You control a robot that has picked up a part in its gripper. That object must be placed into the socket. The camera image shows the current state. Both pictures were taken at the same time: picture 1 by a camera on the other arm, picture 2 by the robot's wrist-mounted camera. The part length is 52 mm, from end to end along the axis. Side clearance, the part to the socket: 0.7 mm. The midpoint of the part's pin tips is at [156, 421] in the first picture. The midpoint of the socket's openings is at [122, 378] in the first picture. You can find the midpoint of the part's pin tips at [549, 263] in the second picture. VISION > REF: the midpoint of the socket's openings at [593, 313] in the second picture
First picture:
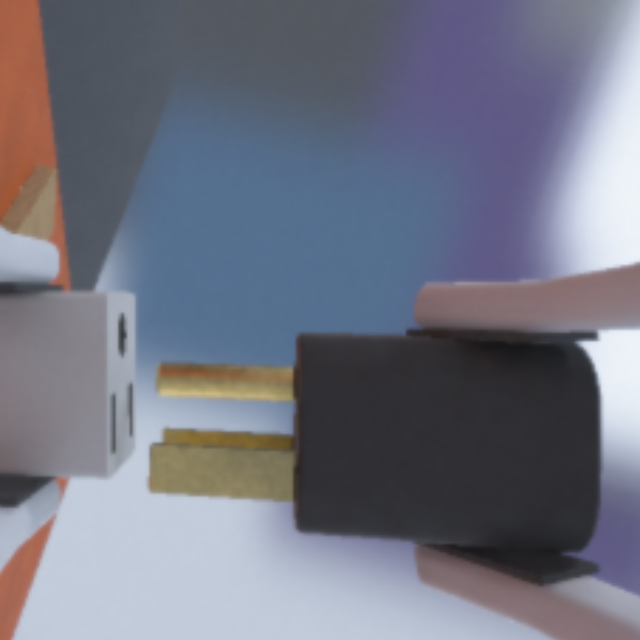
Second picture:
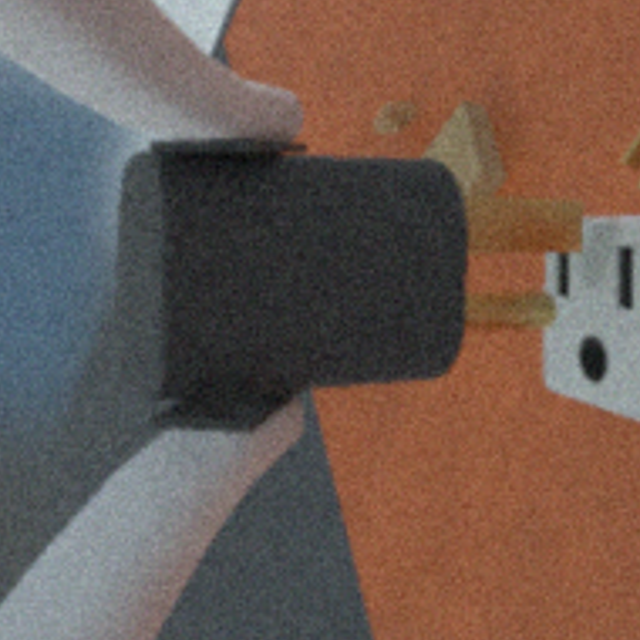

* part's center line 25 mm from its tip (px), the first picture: [343, 430]
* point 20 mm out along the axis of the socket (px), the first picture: [272, 380]
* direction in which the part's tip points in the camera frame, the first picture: [-0.98, -0.02, 0.19]
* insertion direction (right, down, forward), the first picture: [-0.98, 0.00, 0.19]
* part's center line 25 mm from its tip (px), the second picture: [373, 267]
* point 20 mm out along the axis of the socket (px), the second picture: [456, 324]
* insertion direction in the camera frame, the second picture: [0.90, -0.01, 0.44]
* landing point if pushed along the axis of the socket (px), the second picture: [576, 262]
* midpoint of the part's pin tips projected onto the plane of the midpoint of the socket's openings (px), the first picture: [127, 420]
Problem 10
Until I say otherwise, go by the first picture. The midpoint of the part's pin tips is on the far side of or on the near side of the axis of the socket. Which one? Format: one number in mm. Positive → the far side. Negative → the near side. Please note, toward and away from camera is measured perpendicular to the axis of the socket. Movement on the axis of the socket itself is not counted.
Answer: +4.2
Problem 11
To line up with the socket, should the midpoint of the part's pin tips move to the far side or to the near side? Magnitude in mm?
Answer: 4.2 mm to the near side
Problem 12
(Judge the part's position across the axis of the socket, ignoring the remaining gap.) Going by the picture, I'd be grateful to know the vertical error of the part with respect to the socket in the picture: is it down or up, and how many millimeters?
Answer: Down, 5.7 mm
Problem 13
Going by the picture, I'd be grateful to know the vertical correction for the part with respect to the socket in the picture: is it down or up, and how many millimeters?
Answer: Up, 5.7 mm
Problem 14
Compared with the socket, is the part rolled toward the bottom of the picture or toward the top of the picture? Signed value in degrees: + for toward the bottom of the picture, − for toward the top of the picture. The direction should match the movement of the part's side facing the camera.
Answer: 0
